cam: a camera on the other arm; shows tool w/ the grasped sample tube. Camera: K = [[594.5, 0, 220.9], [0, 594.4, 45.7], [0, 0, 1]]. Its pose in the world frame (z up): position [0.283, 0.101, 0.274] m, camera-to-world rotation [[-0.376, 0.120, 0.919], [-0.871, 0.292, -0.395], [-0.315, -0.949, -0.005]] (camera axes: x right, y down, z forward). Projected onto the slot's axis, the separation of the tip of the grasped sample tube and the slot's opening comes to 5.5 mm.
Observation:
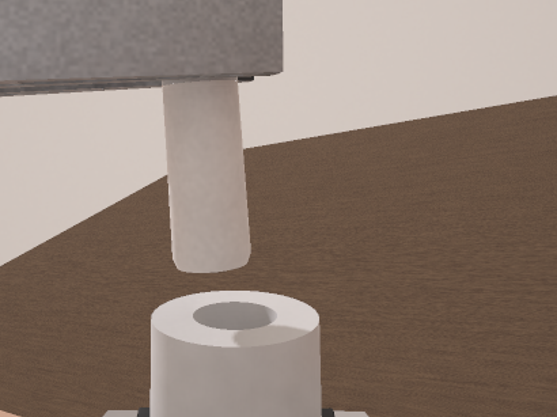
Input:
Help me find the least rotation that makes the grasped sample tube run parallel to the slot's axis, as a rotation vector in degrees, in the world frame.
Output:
[3, -3, -1]

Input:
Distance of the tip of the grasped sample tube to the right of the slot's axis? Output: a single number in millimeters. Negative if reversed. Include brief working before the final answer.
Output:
Tip at (212, 264), slot at (235, 314)
Gap along the axis ≈ 5.5 mm
Pushed straight in, it lands at (212, 316)
Its miss has a component of 22.4 px left
Scale that way ≈ 9.03 px/mm
Offset = 22.4 / 9.03 = 2.5 mm
So: -2.5

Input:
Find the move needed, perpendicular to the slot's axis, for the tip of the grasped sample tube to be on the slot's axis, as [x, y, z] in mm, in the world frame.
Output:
[-0.6, -2.3, -0.8]

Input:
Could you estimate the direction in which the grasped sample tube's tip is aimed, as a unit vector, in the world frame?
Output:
[-0.04, 0.28, -0.96]

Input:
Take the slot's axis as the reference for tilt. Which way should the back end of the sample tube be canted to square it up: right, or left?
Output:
It should be canted right.

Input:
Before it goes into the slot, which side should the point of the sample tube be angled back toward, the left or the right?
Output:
It should be angled back toward the left.

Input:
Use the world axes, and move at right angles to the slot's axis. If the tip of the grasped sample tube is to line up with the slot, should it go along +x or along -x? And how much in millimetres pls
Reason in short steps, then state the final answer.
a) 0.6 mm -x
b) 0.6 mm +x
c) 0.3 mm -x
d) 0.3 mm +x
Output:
Move right ≈ 2.5 mm, along [-0.38, -0.87, -0.31]
Move to the far side ≈ 0.4 mm, along [0.93, -0.36, -0.12]
x: 2.5 × -0.38 + 0.4 × 0.93 = -0.6 mm
So: a
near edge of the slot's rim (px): (235, 330)
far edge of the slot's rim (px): (234, 301)
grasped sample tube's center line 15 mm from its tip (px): (203, 128)
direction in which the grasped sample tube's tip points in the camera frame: [0.07, 0.99, -0.14]
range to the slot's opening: 7.2 cm
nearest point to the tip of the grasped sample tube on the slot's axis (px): (234, 263)
